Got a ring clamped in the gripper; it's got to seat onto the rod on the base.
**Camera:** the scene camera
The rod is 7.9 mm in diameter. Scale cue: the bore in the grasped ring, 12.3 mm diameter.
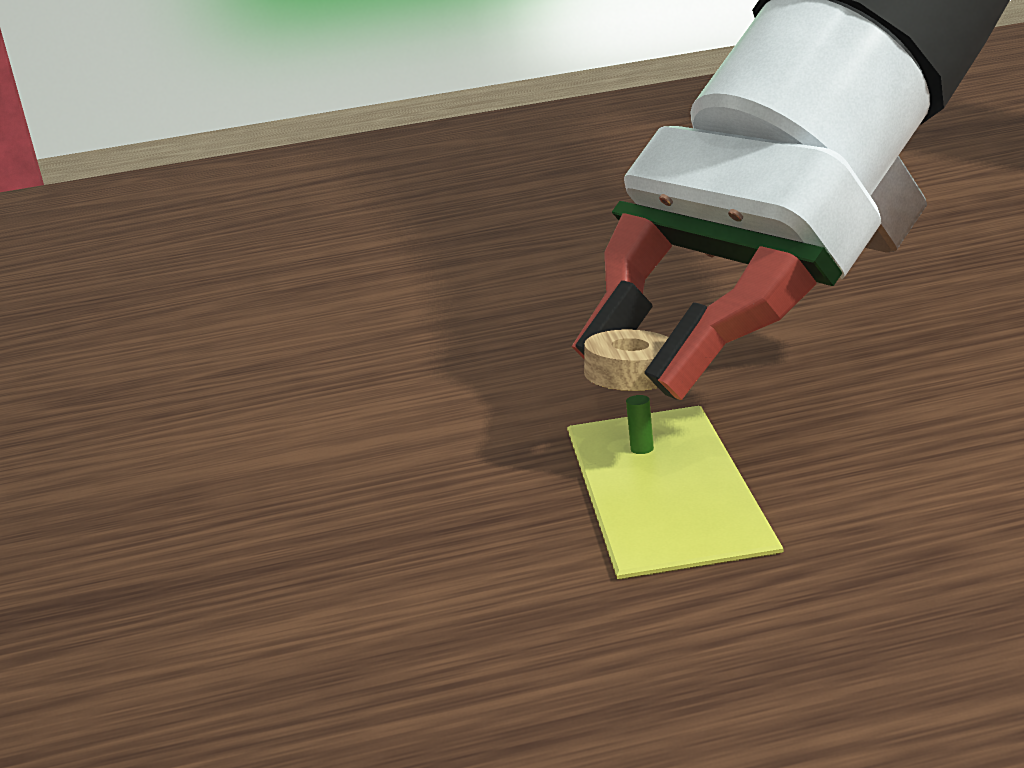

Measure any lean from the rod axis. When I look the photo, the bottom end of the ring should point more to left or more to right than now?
right
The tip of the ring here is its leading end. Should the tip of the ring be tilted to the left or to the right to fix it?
The tip should be tilted to the right.
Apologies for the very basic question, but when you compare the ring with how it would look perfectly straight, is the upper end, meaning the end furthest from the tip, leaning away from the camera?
Yes
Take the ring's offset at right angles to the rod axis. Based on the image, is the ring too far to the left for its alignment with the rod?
Yes
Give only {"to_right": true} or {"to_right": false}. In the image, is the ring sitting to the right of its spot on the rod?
{"to_right": false}
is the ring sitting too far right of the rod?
no
